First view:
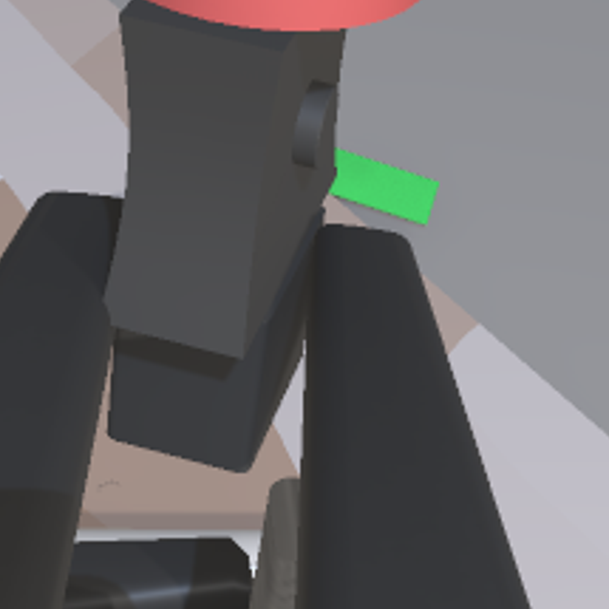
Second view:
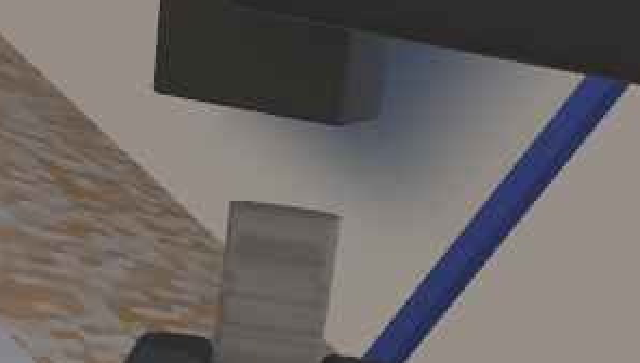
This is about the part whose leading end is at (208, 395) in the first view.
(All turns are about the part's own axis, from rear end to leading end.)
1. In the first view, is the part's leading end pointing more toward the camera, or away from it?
away
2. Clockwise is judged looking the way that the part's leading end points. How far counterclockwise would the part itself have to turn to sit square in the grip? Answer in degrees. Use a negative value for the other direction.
13
